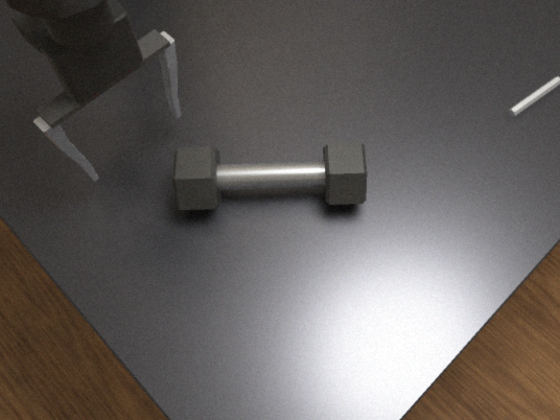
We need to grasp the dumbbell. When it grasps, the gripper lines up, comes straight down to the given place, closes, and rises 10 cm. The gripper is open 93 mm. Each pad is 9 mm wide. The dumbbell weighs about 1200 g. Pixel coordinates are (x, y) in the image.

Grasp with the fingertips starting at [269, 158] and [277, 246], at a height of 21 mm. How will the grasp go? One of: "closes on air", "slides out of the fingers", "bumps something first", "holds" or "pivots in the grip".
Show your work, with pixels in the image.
Way in: clear.
The fingers overlap it by 19 mm from their tips.
Width at the pads: 23 mm
Once gripped, the pads press on it head-on.
Weight: about 1200 g
Center of mass: [271, 175], 1 mm horizontally from the middle of where it's gripped
The pads can hold that.
Answer: holds
